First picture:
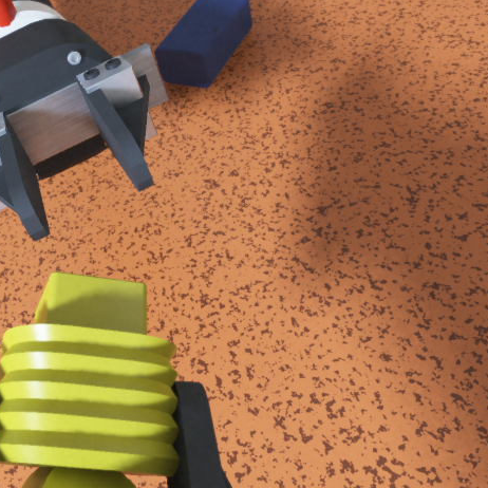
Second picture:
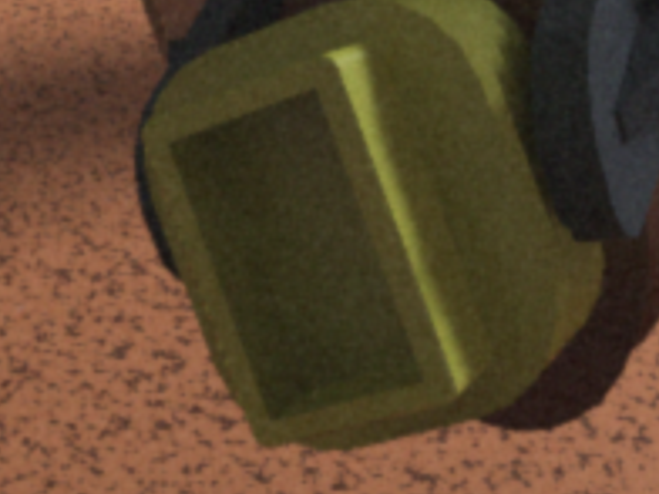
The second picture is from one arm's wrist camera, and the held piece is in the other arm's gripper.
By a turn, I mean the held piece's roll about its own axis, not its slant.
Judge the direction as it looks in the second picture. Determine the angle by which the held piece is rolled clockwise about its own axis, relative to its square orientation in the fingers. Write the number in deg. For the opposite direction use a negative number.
-10
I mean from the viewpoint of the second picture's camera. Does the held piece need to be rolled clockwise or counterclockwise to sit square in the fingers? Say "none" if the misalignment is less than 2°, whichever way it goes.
clockwise
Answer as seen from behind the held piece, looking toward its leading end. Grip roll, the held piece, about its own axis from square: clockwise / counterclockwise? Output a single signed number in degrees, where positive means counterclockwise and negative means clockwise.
-10
